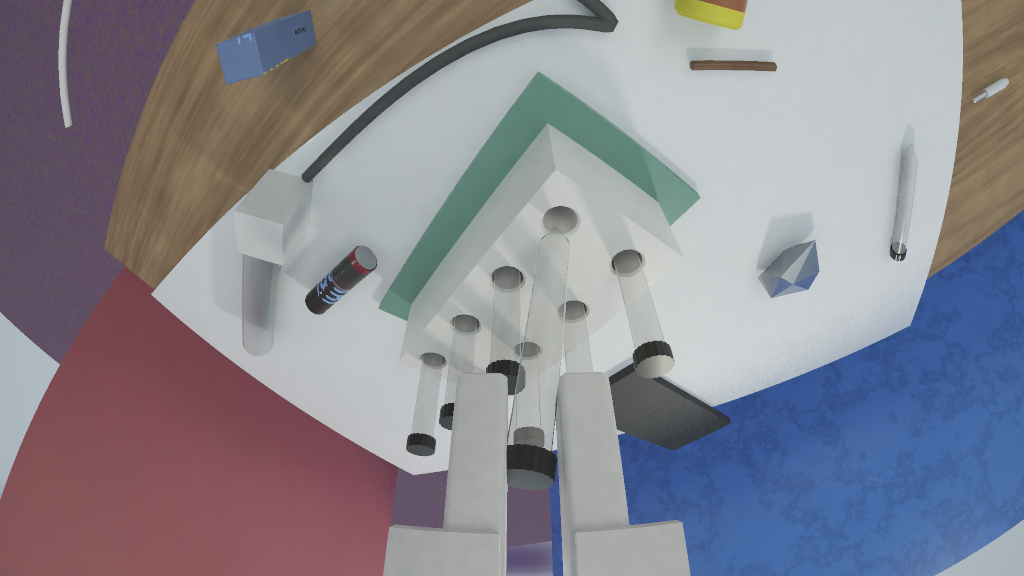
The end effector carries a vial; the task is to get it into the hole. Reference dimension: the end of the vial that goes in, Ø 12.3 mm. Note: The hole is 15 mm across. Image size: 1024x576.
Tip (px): [556, 229]
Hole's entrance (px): [560, 222]
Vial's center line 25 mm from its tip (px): [552, 268]
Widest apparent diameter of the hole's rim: 35 px
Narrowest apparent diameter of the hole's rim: 28 px
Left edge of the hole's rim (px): [542, 224]
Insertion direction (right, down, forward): [0.01, -0.71, 0.71]
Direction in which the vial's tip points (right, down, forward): [0.15, -0.70, 0.70]
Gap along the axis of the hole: 3.3 mm
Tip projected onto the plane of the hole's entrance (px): [556, 224]
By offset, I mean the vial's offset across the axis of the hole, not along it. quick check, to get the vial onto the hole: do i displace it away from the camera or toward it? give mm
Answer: toward the camera, 0.8 mm
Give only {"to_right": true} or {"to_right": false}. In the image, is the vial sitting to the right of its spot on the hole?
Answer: {"to_right": false}
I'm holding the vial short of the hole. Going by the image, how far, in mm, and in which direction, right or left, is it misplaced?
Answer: 1.9 mm, left
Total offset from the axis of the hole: 2.1 mm
